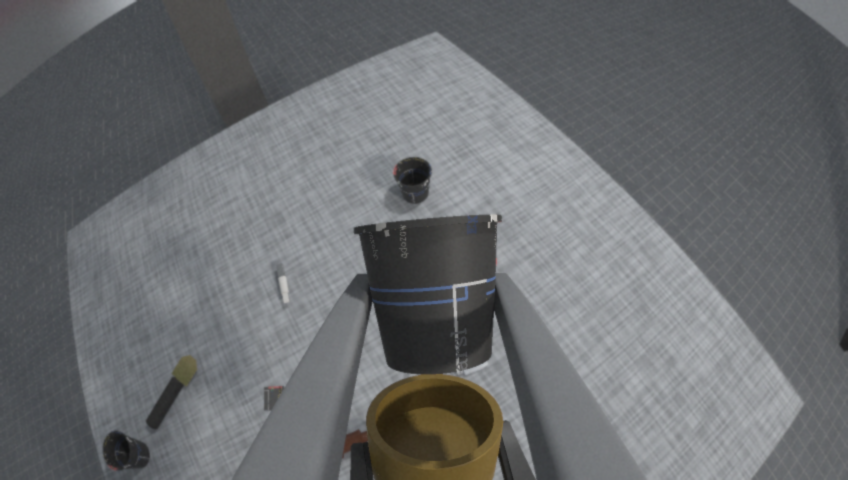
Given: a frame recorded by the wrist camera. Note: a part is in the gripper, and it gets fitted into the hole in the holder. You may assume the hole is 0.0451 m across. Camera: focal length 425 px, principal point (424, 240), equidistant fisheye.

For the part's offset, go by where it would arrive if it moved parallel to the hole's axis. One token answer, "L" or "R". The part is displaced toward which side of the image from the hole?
R

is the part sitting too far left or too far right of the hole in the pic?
too far right

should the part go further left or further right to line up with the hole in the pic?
further left

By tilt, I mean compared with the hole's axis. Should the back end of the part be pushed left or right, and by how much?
Right, 6°

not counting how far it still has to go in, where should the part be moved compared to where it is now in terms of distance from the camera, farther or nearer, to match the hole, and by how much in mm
farther, 9 mm

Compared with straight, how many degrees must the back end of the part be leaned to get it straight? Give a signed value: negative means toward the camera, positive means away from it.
-21°

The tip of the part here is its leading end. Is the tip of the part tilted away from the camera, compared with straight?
No

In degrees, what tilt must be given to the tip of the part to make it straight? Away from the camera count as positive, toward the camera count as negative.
+21°
